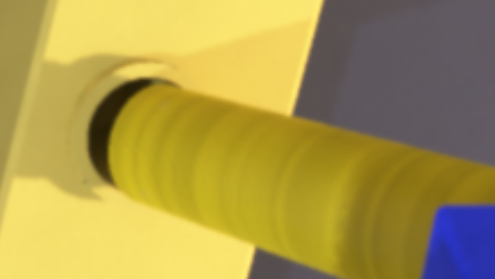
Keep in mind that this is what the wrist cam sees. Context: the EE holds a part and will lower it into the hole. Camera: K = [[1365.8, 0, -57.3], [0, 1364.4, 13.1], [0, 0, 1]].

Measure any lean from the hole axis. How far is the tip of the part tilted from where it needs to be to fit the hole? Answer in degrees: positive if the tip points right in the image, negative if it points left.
-22°
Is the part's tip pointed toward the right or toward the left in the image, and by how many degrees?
Toward the left, 22°
